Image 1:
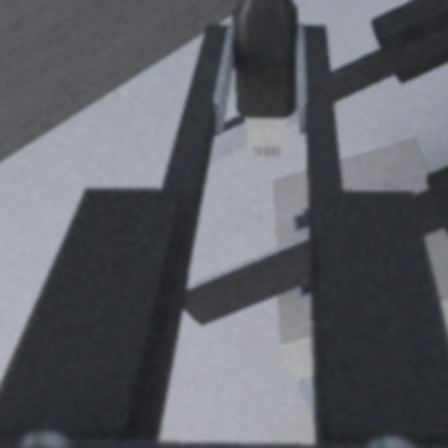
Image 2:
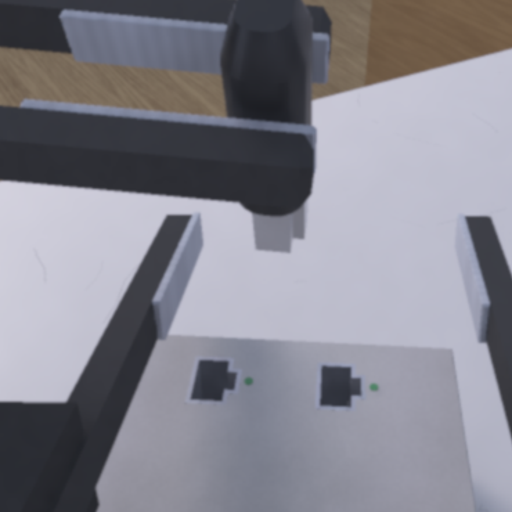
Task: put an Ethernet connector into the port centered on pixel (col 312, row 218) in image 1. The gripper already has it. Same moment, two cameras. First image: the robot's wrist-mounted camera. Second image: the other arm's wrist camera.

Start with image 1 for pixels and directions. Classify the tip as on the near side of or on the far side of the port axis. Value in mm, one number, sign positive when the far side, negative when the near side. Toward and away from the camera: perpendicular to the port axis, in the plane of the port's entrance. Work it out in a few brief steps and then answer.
Image 1: tip at [267, 150], port at [312, 218]
Image 2: tip at [277, 226], port at [336, 385]
Let g be the gap along the axis, d the offset away from image 1's camera, and s the offset to the right in image 1
s ≈ -4.6 mm
In image 1 it looks 23.2 mm out along the axis: 0.76 g + 0.65 d + 0.01 s = 23.2
In image 2 it looks -13.6 mm across the axis (right is positive): 0.97 d + 0.25 s = -13.6
Solving: g = 41.6 mm, d = -12.8 mm
Answer: -12.8
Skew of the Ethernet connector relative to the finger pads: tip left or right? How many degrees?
0°
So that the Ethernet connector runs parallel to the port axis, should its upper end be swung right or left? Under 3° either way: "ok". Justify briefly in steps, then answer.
Tip at [267, 150]
30 mm back along its center line: [265, 62]
If it were straight, that would be at [230, 67]
The difference has a component of 34.4 px right
At about 3.62 px/mm, that's 34.4 / 3.62 = 9.5 mm
Its upper end leans asin(9.5 / 30) = 18° that way, so its tip points left
Answer: Left
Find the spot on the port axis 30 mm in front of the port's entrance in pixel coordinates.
[284, 152]
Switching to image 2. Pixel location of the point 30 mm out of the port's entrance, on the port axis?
[344, 283]
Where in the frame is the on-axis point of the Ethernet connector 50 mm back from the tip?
[266, 13]
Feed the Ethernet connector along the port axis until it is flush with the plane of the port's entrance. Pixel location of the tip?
[276, 377]
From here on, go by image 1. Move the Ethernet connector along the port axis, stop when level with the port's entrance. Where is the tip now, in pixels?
[310, 248]
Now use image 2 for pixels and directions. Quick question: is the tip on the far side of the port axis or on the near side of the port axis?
Far side
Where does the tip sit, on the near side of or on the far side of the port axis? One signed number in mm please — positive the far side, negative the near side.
2.0
